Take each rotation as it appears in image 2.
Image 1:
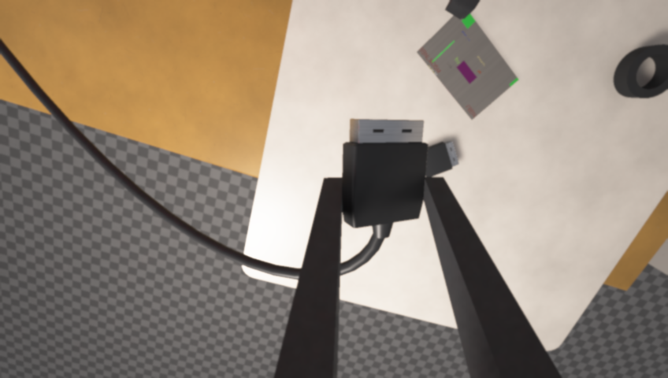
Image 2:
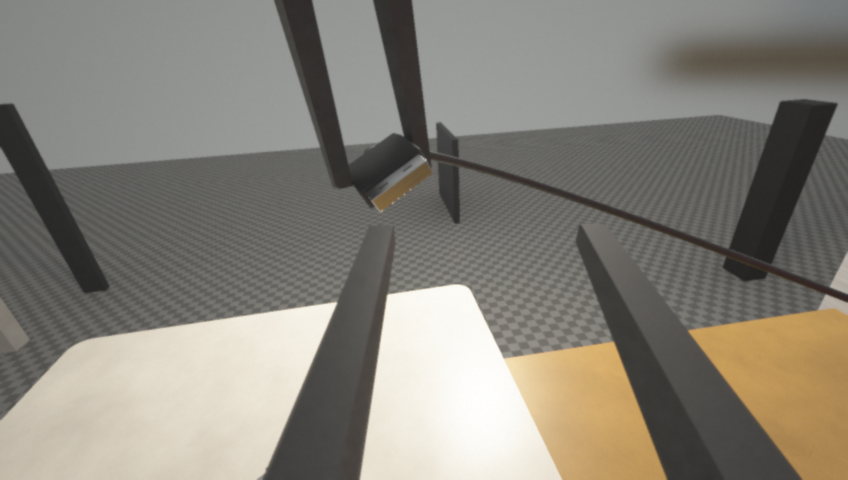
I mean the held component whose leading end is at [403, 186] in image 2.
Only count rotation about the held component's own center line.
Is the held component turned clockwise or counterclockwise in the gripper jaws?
Counterclockwise
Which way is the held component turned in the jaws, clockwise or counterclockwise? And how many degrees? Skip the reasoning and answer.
Counterclockwise, 28°
